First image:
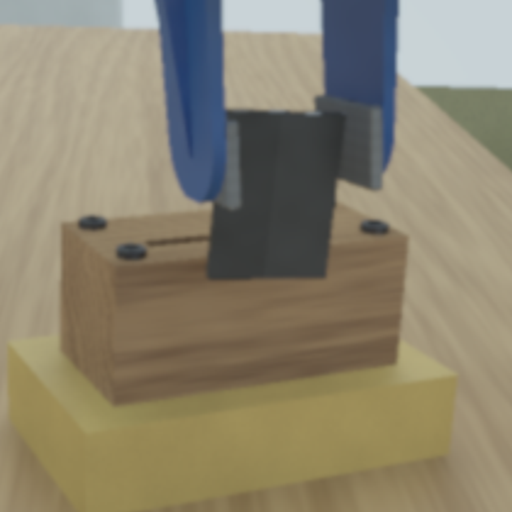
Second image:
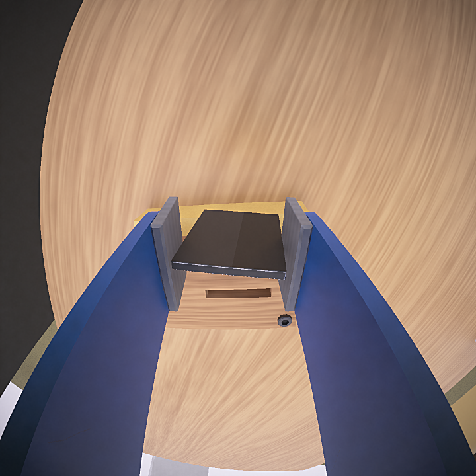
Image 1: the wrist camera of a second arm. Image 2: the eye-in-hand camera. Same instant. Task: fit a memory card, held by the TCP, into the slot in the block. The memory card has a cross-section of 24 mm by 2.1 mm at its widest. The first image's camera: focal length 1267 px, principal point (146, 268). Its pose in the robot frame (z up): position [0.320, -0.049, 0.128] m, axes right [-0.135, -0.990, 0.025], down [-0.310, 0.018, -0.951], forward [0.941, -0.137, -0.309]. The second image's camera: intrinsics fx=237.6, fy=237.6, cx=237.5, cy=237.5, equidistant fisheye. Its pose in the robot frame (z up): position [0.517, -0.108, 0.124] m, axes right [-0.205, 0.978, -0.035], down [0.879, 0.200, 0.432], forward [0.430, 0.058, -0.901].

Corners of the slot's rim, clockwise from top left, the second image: (204, 289), (271, 288), (271, 296), (206, 298)
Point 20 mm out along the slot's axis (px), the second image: (236, 330)
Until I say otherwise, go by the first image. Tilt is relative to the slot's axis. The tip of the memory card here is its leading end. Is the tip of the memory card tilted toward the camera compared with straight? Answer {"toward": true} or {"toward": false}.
{"toward": true}
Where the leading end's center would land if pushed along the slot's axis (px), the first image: (265, 288)
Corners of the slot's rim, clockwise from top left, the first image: (142, 241), (252, 230), (262, 235), (150, 247)
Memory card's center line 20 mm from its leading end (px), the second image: (233, 243)
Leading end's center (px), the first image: (266, 278)
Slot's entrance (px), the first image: (203, 238)
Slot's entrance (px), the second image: (238, 293)
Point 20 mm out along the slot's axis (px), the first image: (206, 147)
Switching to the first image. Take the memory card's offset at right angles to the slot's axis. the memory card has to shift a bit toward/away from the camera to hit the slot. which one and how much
away, 31.4 mm
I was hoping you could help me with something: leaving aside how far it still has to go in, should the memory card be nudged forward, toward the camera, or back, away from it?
back
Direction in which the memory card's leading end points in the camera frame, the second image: [0.10, -0.45, 0.89]
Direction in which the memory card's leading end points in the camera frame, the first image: [-0.08, 0.96, 0.27]
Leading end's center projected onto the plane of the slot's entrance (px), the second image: (241, 212)
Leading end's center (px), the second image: (241, 214)
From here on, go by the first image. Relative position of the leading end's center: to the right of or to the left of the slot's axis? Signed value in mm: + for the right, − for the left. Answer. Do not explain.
13.1
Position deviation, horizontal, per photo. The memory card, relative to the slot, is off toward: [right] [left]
Right
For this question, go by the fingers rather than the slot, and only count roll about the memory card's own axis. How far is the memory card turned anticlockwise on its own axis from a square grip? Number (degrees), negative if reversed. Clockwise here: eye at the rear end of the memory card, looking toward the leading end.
-1
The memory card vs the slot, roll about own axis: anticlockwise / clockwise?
Clockwise
